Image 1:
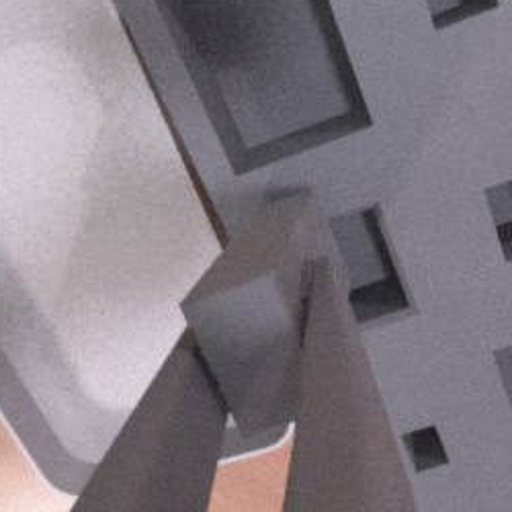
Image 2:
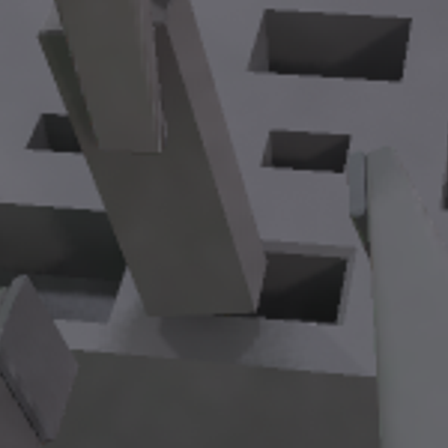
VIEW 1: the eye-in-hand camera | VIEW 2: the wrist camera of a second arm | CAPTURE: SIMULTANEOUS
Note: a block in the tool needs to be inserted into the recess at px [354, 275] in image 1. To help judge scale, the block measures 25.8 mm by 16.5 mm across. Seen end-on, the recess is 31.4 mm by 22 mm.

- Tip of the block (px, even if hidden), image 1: x=303, y=244
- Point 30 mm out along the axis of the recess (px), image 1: x=355, y=328
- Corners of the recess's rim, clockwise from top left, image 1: x=294, y=238, x=372, y=210, x=410, y=310, x=337, y=334
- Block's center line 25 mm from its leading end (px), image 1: x=293, y=270
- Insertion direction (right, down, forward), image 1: [0.00, -0.46, 0.89]
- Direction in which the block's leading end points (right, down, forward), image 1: [0.04, -0.31, 0.95]
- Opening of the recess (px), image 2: x=276, y=279
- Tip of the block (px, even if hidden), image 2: x=208, y=291
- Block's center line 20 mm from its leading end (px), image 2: x=186, y=227
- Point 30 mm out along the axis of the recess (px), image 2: x=269, y=185
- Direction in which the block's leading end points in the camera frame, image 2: [0.18, 0.72, 0.67]
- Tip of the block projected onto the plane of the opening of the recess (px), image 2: x=209, y=301
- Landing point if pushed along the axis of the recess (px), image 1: x=304, y=239

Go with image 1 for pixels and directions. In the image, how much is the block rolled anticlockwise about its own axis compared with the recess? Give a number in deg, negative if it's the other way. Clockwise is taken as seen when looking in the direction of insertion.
1

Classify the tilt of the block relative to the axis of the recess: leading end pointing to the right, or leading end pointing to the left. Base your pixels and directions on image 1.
Right

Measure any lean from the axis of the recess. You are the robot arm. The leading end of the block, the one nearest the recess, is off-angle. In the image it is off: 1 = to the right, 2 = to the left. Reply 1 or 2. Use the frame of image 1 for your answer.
1

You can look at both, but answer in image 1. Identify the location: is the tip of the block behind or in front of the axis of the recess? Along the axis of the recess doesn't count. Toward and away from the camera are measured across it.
In front

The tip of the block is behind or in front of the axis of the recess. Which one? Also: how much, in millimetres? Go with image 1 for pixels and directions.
9.7 mm in front

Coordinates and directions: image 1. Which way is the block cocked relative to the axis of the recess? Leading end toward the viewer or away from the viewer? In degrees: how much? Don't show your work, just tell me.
9 deg away
